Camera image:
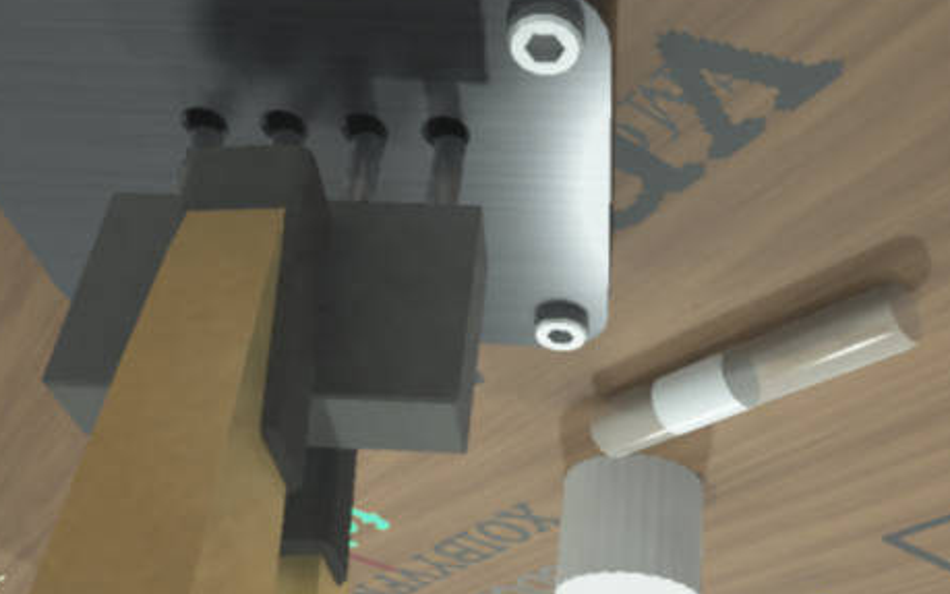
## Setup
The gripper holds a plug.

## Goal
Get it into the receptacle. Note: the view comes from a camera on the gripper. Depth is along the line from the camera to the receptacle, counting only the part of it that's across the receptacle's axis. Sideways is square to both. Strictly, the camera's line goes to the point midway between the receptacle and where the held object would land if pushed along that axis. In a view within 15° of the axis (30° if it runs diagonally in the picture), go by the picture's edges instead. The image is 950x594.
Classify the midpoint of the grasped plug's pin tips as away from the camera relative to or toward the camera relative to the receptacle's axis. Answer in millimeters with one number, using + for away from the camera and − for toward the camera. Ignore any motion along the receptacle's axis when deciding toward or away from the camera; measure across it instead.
+1.0
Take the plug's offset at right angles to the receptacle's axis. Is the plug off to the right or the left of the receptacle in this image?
The right
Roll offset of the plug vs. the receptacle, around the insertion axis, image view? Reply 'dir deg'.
cw 1.5
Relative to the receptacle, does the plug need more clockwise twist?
No.
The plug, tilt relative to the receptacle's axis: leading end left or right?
left
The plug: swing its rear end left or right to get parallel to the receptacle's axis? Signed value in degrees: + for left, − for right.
+1.6
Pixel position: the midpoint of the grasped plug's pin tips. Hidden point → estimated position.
(328, 142)
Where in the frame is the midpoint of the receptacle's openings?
(324, 129)
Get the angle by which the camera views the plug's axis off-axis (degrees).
48.3°
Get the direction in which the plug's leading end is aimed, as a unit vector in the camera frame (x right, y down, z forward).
[0.06, -0.83, 0.56]
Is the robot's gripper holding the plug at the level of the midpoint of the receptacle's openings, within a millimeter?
yes
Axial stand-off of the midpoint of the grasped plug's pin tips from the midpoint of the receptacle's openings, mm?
0.5 mm
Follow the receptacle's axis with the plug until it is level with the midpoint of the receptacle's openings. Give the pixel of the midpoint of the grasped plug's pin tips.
(329, 138)
